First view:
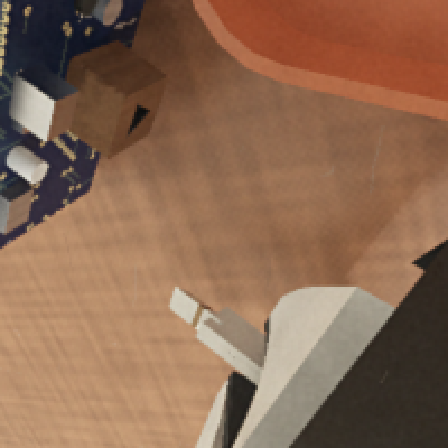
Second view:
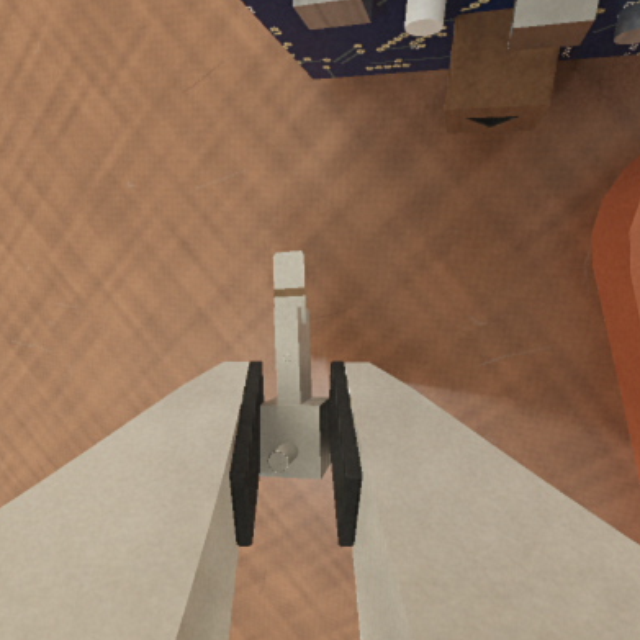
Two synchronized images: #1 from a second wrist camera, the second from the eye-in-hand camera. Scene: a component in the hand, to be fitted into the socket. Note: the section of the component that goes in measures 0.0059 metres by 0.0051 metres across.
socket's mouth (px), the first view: [138, 117]
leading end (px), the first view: [176, 294]
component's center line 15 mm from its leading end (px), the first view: [228, 333]
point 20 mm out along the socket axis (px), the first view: [226, 180]
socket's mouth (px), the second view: [491, 120]
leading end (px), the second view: [290, 253]
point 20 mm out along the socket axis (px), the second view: [471, 255]
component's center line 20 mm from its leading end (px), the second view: [294, 358]
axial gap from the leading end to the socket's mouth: 21.4 mm
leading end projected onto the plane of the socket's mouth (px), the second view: [295, 128]
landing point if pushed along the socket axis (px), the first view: [98, 238]
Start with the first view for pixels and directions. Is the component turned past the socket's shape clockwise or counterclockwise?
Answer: clockwise
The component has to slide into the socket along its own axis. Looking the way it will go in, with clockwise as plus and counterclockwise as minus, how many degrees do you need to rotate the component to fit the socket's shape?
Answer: -6°
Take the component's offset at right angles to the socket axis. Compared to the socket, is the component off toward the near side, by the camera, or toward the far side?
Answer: Toward the far side, 20.7 mm.
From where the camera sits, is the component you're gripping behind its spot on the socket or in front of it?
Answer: Behind
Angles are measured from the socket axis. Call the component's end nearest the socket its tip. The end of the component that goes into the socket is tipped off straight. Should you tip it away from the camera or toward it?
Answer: toward
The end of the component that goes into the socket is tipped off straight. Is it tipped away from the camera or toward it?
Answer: away
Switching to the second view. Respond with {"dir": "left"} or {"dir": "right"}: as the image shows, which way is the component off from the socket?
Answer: {"dir": "left"}
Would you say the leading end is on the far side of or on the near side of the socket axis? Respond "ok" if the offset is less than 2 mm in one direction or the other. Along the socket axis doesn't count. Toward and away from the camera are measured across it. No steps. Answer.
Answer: far side
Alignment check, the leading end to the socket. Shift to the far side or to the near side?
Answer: near side
